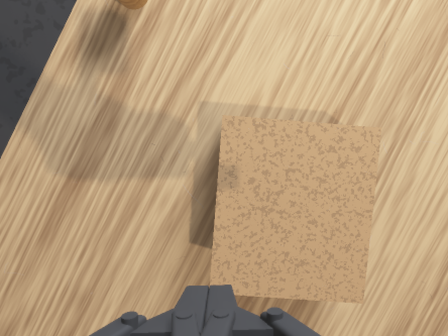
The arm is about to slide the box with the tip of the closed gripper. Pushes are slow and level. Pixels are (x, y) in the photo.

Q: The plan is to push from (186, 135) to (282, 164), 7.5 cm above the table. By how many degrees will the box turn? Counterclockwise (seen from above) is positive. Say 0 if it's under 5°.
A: -19
